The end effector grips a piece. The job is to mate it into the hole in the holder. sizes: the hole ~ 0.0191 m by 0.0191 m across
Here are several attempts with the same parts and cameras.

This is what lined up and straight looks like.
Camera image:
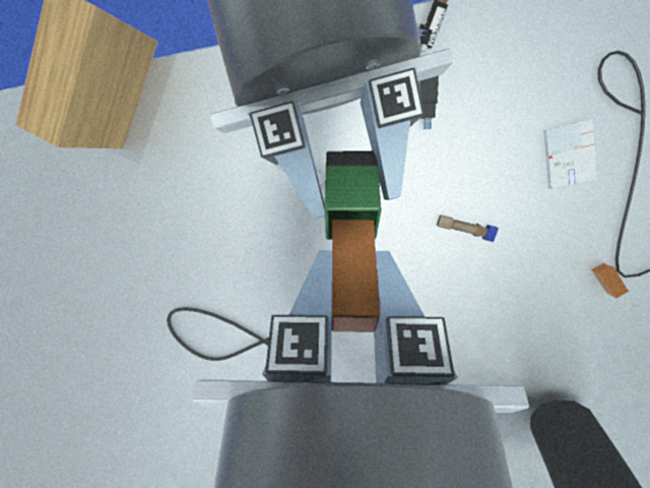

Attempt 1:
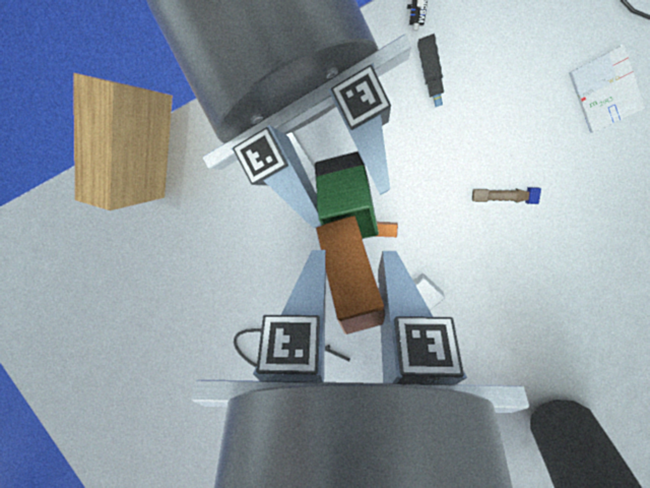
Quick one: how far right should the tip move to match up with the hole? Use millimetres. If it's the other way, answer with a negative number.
+5.0

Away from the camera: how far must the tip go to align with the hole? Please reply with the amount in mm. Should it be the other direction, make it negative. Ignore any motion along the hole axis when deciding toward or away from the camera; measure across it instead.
+3.9

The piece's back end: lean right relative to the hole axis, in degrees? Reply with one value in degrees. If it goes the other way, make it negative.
+8

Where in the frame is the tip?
[338, 231]

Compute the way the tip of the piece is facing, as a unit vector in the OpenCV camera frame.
[-0.20, -0.81, 0.56]

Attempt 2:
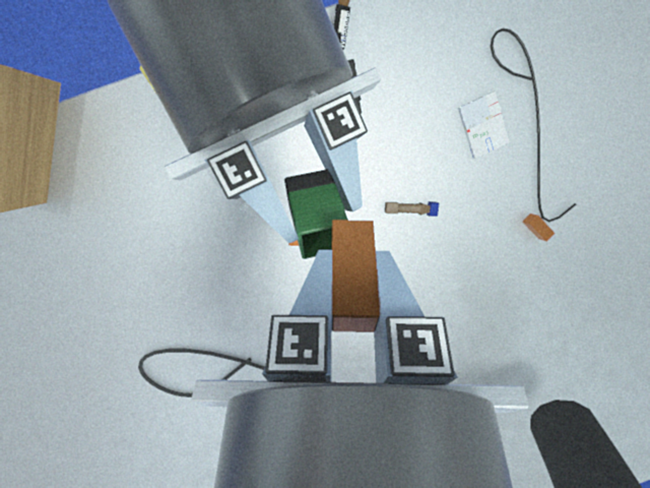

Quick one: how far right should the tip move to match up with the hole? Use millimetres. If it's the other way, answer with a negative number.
-12.2

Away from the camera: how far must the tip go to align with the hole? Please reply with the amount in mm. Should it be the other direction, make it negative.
+9.6

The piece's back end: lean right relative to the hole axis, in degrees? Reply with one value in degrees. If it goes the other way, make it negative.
-15

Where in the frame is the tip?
[352, 230]

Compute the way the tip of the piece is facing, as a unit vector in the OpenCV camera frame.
[0.02, -0.84, 0.54]

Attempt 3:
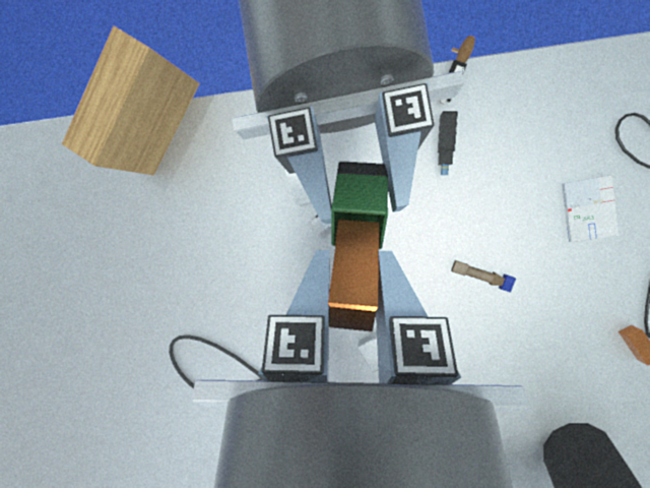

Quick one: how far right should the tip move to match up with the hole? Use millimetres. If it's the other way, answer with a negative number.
0.0

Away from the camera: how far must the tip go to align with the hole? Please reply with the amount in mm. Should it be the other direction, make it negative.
-1.4

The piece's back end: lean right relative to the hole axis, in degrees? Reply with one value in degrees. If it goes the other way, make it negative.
0

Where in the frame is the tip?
[357, 233]

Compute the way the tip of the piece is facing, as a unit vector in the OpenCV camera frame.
[0.12, -0.74, 0.66]

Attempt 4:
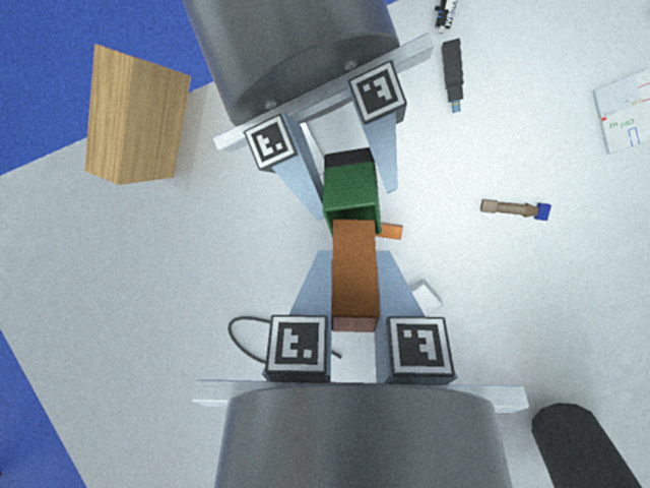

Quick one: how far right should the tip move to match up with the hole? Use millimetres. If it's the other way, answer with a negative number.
+0.4

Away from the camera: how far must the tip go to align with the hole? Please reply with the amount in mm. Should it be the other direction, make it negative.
+2.0

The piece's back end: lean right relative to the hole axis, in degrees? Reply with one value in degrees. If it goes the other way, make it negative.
-1

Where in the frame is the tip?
[352, 230]

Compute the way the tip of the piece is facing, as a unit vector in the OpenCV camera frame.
[0.03, -0.84, 0.54]

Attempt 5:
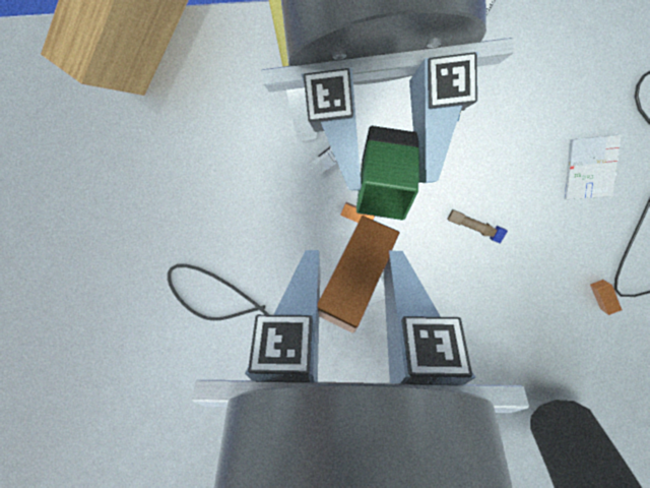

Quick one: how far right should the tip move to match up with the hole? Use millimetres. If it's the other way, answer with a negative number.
+1.9

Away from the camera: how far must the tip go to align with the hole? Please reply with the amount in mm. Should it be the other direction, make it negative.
-0.3

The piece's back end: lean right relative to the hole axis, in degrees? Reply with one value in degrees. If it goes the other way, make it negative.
-19

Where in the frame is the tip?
[378, 230]

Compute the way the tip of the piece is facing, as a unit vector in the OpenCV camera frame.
[0.44, -0.84, 0.32]

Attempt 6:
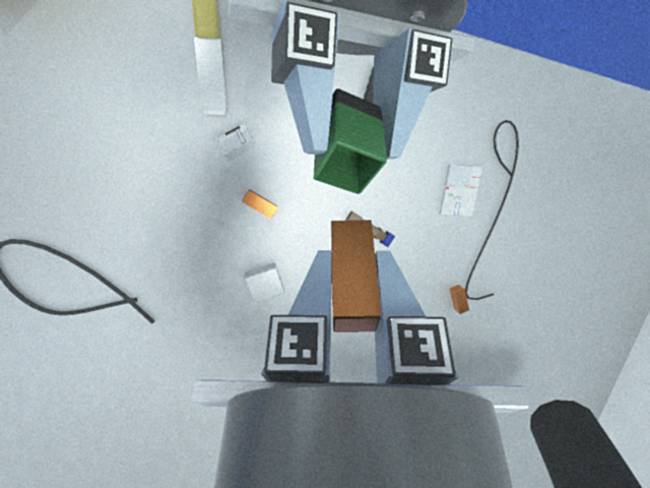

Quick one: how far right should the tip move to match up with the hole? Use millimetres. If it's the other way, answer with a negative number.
-0.1

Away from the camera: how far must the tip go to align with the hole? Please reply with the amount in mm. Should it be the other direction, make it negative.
-16.1

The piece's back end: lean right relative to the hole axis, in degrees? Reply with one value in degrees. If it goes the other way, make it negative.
+2

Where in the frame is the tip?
[350, 230]

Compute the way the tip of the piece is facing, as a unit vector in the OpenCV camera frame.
[-0.01, -0.85, 0.52]

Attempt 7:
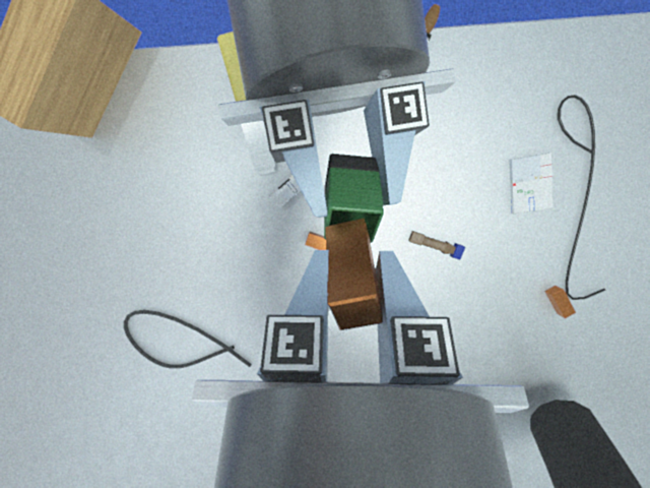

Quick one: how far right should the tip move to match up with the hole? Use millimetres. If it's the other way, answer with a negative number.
+1.6

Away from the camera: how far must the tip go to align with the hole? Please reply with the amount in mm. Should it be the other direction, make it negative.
-1.1

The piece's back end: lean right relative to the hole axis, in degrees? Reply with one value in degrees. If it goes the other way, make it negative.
+3

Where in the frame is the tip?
[348, 235]

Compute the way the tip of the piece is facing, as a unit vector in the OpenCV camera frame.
[-0.02, -0.67, 0.74]
